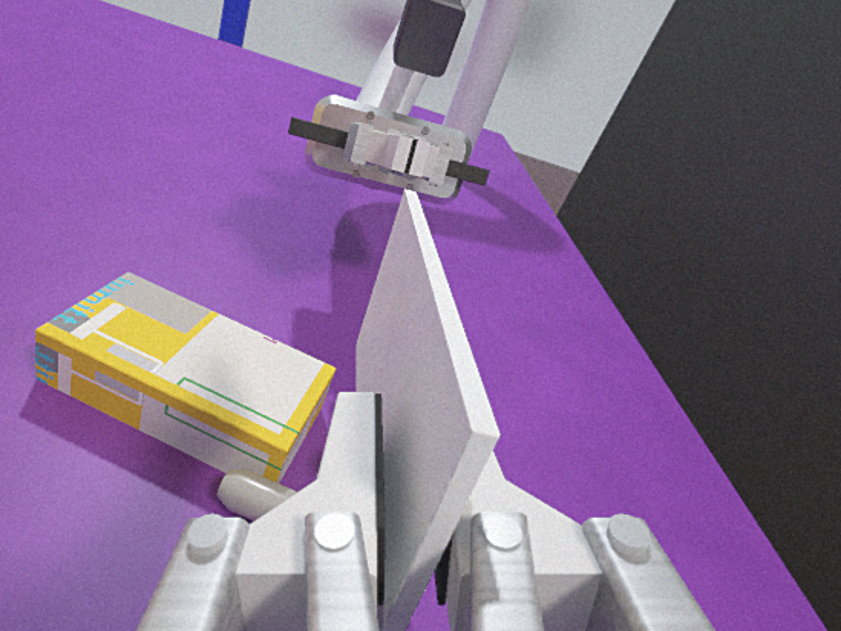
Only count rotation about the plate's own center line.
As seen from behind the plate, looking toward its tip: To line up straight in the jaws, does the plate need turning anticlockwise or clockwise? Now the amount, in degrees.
16 degrees anticlockwise
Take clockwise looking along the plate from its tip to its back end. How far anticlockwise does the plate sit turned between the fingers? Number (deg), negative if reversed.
16
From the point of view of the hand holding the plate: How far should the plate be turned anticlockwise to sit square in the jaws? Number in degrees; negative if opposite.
16
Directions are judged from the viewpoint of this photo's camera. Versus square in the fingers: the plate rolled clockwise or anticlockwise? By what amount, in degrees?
16 degrees clockwise
